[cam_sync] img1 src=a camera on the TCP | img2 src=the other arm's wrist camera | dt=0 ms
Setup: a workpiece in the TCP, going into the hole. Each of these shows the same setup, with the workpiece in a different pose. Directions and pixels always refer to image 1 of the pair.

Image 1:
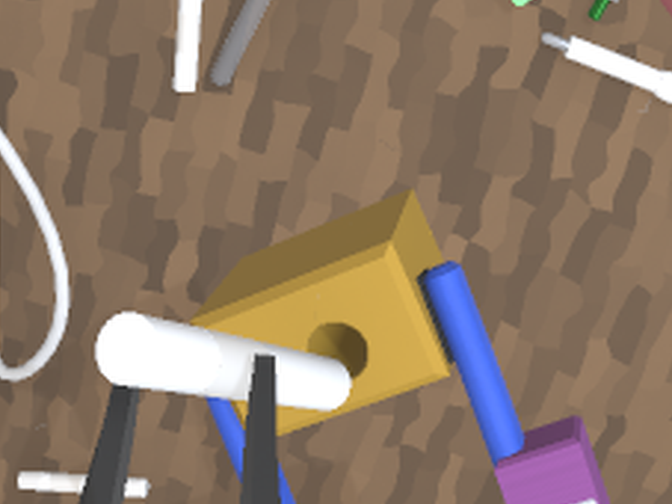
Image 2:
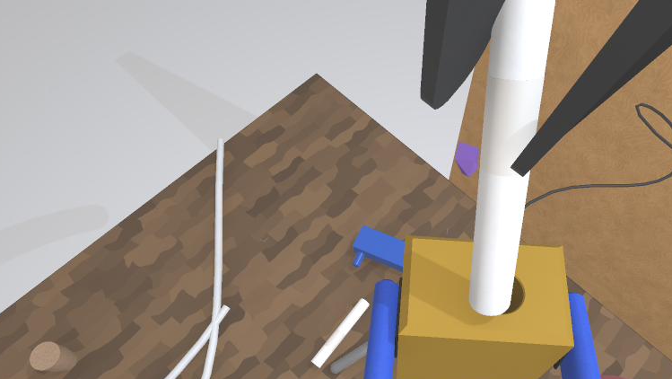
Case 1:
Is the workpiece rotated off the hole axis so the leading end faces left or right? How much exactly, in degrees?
22° right
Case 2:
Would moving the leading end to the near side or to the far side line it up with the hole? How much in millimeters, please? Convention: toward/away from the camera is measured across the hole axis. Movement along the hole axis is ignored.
5.3 mm to the near side
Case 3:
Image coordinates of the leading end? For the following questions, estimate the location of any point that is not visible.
[328, 384]
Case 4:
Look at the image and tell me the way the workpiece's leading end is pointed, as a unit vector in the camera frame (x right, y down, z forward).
[0.52, 0.04, 0.85]

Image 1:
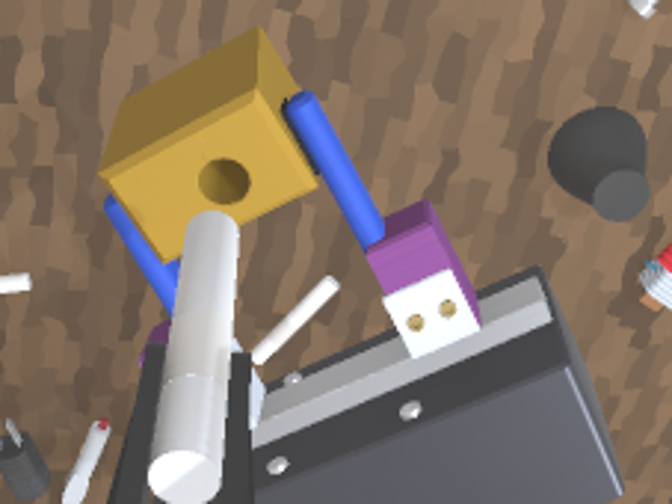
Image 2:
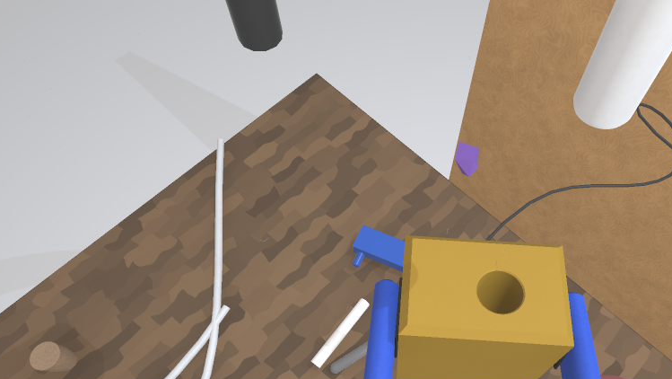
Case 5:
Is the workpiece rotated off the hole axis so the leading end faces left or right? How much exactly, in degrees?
0°
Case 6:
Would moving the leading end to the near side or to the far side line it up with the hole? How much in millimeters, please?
13.0 mm to the far side
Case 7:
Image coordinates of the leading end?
[212, 231]
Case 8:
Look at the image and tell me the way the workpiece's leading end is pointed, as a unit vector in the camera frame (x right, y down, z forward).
[0.10, -0.61, 0.79]

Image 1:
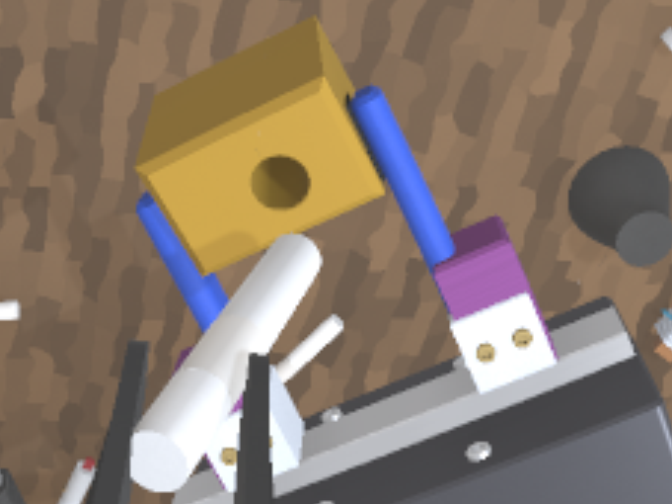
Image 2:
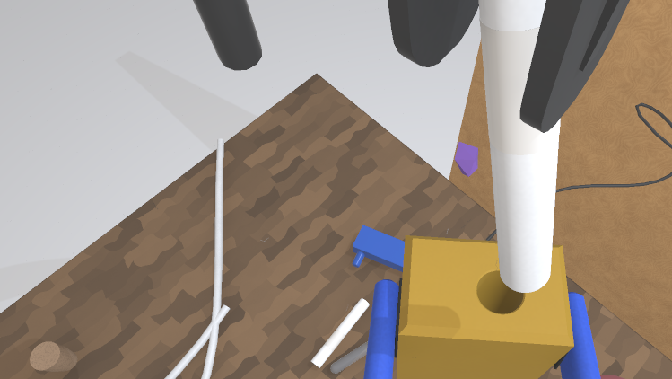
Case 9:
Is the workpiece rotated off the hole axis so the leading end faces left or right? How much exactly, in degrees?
17° right
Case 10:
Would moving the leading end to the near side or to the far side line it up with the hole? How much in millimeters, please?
5.0 mm to the near side
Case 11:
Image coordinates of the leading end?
[296, 256]
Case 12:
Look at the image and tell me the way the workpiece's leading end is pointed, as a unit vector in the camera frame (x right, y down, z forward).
[0.38, -0.51, 0.77]
